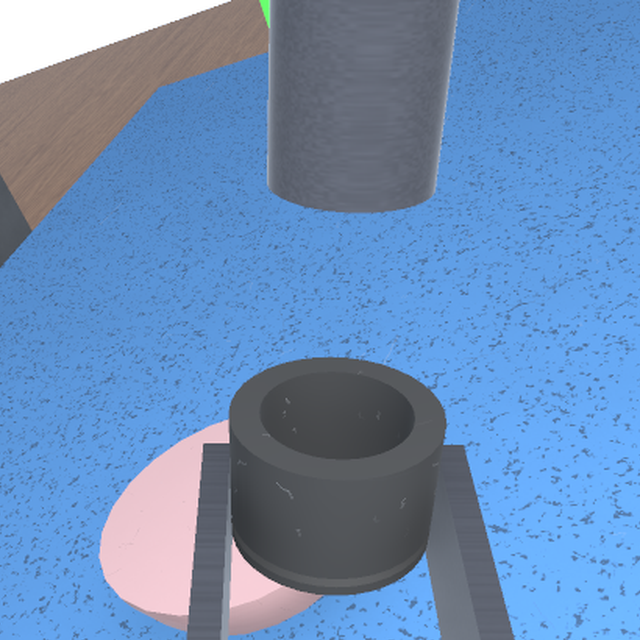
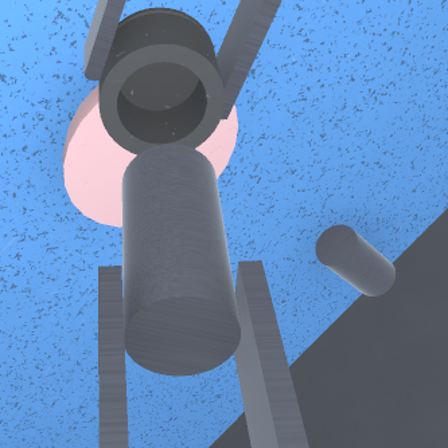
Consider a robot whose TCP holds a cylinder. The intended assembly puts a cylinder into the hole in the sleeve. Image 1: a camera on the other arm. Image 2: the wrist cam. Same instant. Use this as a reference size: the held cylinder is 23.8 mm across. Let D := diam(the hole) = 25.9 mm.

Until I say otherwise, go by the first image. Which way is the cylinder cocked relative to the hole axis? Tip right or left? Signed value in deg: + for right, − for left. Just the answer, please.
0
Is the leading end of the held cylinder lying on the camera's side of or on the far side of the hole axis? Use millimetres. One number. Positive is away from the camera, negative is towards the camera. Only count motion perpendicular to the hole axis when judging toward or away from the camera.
+1.4
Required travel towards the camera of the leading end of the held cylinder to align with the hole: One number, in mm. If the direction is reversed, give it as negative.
+1.4
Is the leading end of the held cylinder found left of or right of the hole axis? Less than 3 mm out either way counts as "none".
none
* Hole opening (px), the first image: (336, 412)
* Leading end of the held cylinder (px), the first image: (350, 183)
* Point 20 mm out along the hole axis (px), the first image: (344, 304)
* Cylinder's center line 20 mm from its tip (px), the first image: (361, 28)
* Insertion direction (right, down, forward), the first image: [0.00, 0.79, 0.61]
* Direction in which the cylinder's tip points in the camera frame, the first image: [-0.01, 0.81, 0.58]
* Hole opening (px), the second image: (161, 104)
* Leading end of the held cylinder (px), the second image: (169, 184)
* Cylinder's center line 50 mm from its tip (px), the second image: (181, 328)
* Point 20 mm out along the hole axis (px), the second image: (166, 141)
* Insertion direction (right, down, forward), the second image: [-0.02, -0.69, 0.72]
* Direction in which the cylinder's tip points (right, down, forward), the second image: [0.00, -0.71, 0.71]
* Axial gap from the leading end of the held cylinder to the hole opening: 38.3 mm
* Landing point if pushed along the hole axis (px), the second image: (160, 108)
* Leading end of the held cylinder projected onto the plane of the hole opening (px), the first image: (335, 407)
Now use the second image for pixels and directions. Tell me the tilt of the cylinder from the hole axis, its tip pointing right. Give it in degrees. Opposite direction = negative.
+1
